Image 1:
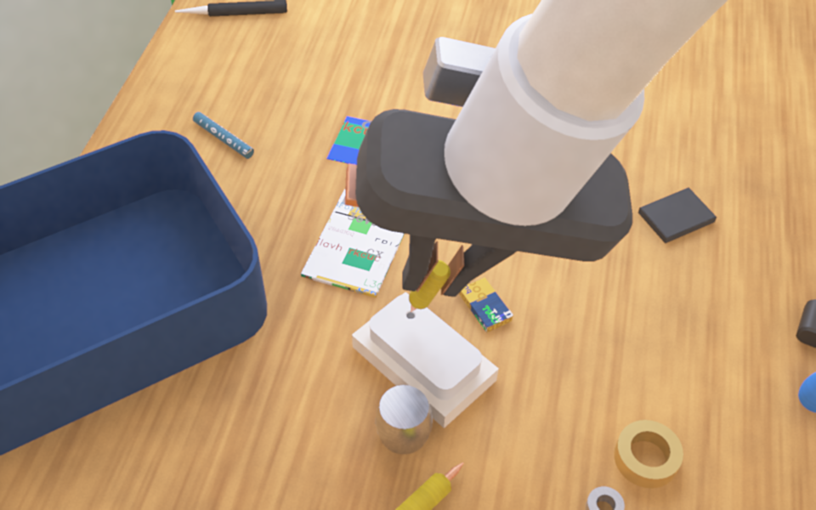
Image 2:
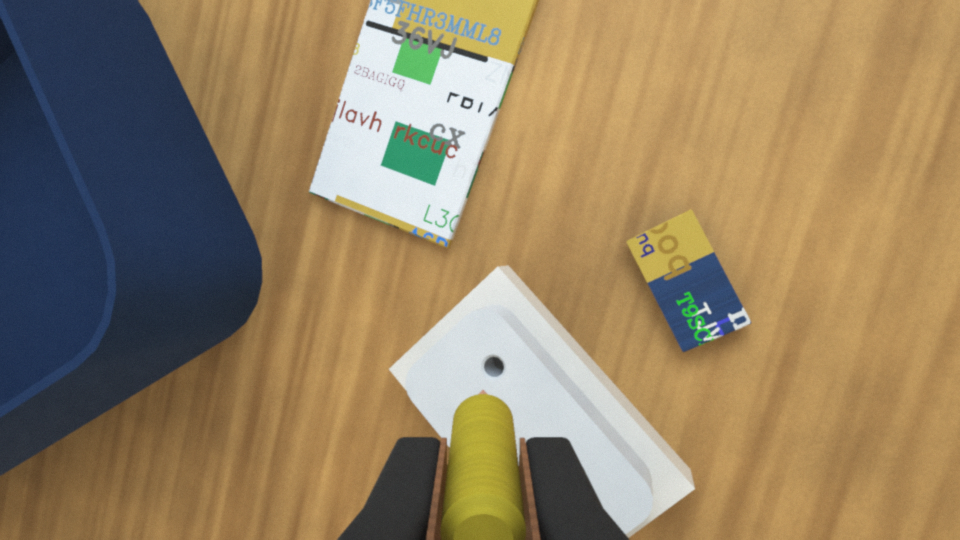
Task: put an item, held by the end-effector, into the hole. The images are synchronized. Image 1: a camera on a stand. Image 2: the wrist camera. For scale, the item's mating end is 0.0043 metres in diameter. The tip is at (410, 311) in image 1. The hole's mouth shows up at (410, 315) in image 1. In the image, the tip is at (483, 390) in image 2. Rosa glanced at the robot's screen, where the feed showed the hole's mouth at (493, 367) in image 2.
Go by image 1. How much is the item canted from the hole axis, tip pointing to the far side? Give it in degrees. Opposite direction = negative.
+8.6
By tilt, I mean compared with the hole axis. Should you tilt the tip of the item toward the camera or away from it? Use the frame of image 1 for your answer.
toward
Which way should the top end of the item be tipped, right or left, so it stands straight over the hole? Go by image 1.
It should be tipped left.
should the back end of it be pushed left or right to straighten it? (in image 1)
left
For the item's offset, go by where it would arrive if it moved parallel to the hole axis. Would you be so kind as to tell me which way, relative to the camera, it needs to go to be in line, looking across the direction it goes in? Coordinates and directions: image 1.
Away from the camera
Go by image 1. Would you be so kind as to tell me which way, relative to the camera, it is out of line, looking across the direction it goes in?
Toward the camera
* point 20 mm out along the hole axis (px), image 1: (411, 294)
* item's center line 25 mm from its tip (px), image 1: (423, 292)
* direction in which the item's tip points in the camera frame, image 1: [-0.28, 0.47, 0.84]
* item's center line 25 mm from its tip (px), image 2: (483, 443)
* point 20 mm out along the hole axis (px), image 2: (470, 385)
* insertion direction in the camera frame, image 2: [0.27, -0.03, 0.96]
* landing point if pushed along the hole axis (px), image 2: (492, 382)
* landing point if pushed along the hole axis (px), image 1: (410, 320)
